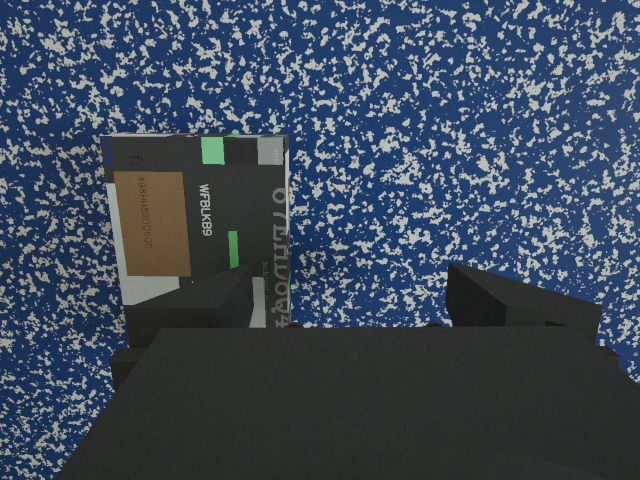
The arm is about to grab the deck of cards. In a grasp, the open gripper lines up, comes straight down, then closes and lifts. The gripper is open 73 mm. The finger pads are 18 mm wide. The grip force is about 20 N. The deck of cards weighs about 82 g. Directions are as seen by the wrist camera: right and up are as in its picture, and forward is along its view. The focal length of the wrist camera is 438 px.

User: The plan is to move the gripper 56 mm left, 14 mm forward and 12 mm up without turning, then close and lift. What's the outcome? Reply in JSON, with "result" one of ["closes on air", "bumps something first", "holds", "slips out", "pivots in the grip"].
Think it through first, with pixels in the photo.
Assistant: Open fingertips: (120, 251) and (299, 250)
Their height above the table: 3 mm
Way in: clear.
The fingers overlap it by 15 mm from their tips.
Width at the pads: 63 mm
Once gripped, the pads press on it head-on.
Weight: about 82 g
Center of mass: (207, 251), 2 mm horizontally from the middle of where it's gripped
The pads can hold that.
Answer: {"result": "holds"}
